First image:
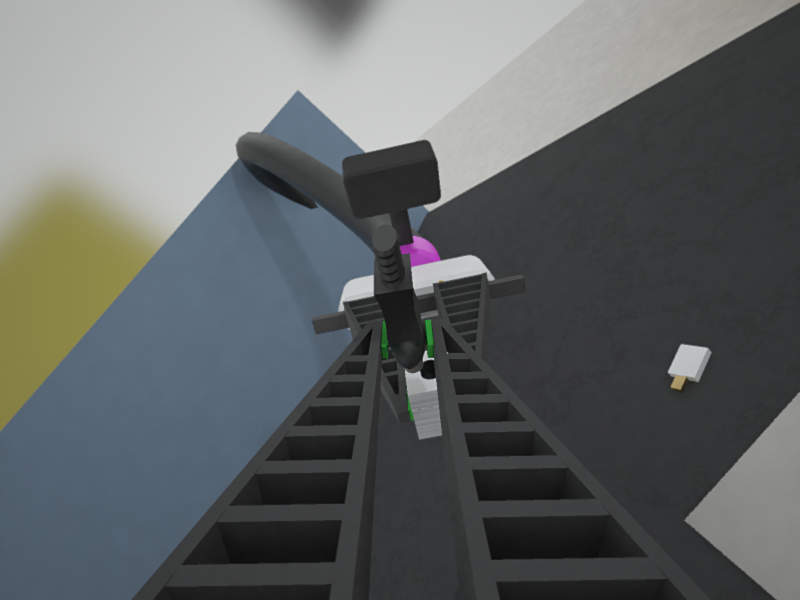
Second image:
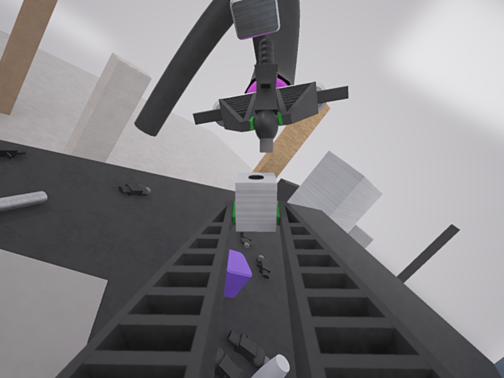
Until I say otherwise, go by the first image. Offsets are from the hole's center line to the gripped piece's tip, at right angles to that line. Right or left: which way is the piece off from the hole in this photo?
It's off to the left.

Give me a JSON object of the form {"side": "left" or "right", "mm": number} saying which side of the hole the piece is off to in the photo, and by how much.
{"side": "left", "mm": 5.3}

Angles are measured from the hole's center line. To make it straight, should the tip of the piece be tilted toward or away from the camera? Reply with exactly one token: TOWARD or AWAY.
TOWARD

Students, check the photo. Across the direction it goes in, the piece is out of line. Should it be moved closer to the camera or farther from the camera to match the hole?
Farther

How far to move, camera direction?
7.0 mm away from the camera.

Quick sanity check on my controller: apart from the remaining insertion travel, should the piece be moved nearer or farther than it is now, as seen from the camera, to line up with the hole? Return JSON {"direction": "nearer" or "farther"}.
{"direction": "farther"}
